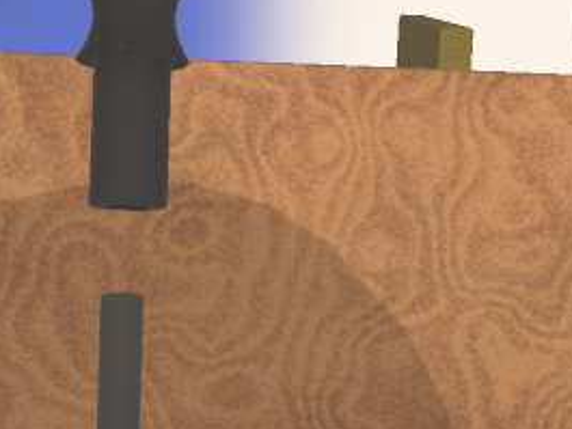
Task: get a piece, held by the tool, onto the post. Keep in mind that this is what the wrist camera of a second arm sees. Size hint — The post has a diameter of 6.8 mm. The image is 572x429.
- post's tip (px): [122, 297]
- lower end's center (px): [128, 207]
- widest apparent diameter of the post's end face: 44 px
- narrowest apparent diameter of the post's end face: 12 px
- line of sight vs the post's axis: 74 deg
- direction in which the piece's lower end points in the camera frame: [-0.02, 0.99, -0.16]
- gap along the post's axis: 14.5 mm
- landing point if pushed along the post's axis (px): [125, 300]
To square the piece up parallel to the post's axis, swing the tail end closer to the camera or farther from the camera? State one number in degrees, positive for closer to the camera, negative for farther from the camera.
17
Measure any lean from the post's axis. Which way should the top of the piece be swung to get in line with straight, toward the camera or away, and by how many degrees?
Toward the camera, 17°
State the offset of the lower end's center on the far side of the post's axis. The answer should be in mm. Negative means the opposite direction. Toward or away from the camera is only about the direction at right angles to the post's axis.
-1.2
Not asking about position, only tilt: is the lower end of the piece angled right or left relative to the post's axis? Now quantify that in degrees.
0 deg
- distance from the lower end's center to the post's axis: 1.3 mm
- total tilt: 17 deg
